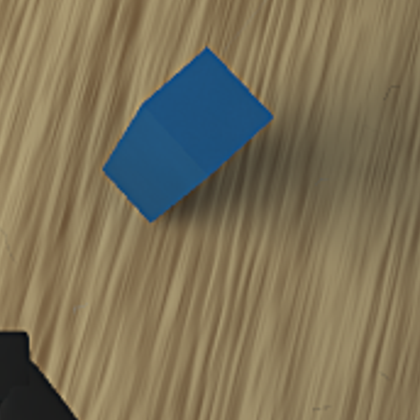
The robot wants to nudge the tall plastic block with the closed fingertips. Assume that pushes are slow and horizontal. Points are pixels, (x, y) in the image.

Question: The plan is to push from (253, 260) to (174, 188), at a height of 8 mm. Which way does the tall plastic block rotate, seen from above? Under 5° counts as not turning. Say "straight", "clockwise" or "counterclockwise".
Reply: straight
